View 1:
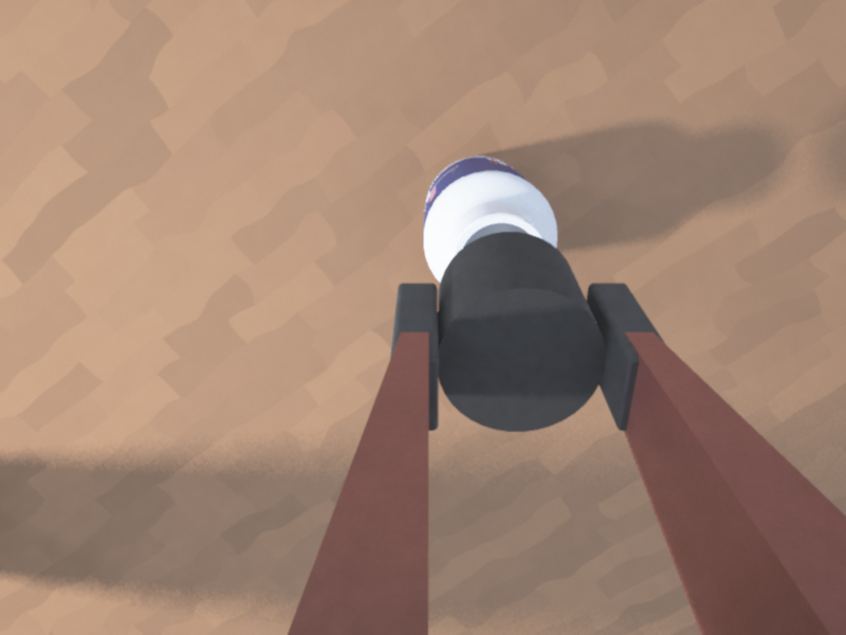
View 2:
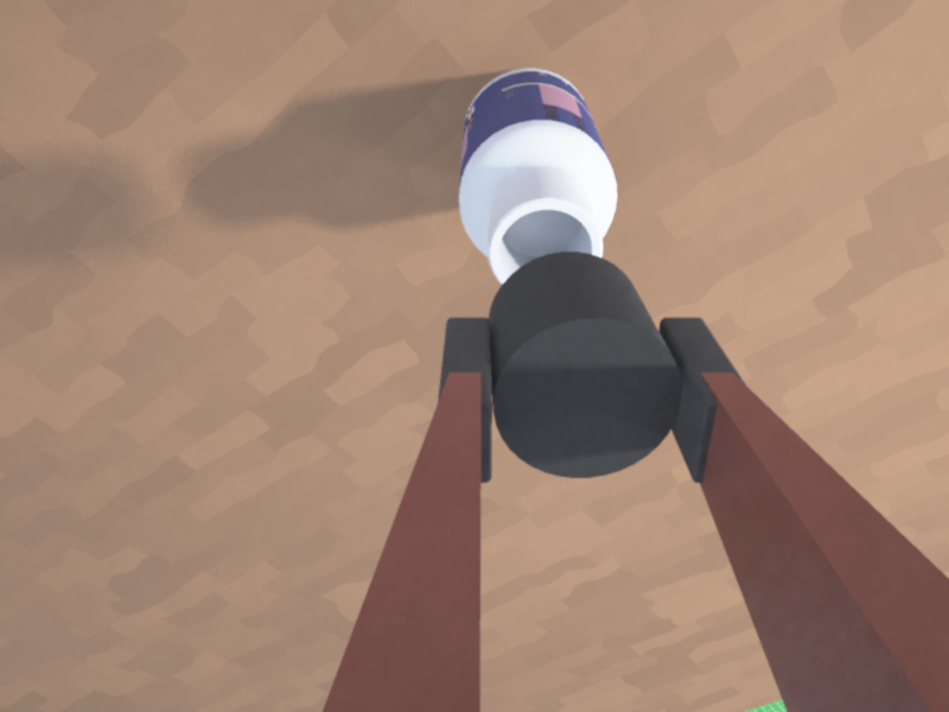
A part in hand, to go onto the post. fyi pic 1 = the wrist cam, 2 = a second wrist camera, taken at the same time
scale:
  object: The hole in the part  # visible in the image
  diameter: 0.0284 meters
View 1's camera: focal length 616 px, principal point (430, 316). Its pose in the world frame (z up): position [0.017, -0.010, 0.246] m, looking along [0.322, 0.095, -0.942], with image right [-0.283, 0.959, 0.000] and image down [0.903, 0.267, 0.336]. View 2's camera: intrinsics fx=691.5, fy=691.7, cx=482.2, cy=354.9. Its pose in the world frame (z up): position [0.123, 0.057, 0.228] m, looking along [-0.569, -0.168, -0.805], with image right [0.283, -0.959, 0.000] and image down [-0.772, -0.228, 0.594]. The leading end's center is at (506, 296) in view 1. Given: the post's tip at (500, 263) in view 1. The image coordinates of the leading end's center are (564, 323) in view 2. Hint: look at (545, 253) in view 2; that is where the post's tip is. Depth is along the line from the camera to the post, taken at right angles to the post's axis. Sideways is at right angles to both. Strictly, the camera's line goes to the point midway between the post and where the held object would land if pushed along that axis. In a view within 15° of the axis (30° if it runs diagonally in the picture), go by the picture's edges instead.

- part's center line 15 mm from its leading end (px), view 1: (513, 327)

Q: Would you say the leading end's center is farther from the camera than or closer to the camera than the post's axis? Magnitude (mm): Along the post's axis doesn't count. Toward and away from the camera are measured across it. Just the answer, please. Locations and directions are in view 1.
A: 0.8 mm closer

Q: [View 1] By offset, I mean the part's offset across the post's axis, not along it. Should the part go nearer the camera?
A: No

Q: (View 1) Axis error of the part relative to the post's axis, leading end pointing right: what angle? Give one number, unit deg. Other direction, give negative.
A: 4.2

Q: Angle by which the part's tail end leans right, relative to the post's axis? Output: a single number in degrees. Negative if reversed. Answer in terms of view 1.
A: -4.2
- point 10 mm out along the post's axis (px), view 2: (548, 274)
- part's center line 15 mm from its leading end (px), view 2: (575, 360)

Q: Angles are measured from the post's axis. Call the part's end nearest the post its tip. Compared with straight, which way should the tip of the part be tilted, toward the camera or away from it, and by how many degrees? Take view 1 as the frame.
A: Away from the camera, 6.5°

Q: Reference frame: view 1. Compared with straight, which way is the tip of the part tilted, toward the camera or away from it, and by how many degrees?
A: Toward the camera, 6.5°
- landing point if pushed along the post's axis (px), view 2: (552, 253)
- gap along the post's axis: 29.9 mm
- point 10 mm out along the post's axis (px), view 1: (504, 273)
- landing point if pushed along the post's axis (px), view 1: (493, 262)

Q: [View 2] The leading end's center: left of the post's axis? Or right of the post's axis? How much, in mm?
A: 1.7 mm right

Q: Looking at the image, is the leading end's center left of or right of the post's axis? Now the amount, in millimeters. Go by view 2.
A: 1.7 mm right
